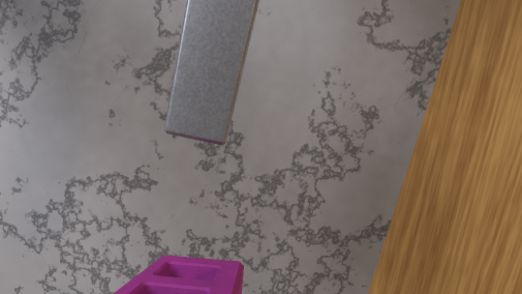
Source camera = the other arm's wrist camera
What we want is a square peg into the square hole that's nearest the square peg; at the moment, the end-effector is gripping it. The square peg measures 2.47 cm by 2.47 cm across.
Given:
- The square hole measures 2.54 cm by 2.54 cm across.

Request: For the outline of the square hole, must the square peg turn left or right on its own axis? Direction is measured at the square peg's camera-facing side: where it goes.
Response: Left

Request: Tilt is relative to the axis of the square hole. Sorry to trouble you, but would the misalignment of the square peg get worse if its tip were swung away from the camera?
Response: Yes

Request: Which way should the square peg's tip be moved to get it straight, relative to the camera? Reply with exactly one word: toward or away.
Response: toward

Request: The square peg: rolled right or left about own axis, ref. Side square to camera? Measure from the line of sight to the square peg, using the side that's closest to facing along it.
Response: Left

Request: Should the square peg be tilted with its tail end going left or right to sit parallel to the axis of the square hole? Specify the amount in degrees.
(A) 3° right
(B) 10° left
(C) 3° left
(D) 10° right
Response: B

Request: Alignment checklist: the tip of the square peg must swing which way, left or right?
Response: right

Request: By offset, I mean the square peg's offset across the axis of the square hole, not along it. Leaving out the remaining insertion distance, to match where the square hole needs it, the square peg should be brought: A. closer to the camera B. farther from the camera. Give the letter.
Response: A

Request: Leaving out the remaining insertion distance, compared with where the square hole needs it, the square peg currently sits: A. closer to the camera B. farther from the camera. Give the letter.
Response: B

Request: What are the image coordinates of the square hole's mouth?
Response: (188, 270)

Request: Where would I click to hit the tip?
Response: (196, 139)

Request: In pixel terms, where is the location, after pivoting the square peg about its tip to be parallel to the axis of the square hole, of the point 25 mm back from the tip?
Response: (199, 75)

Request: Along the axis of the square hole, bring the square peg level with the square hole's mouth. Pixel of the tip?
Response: (191, 267)
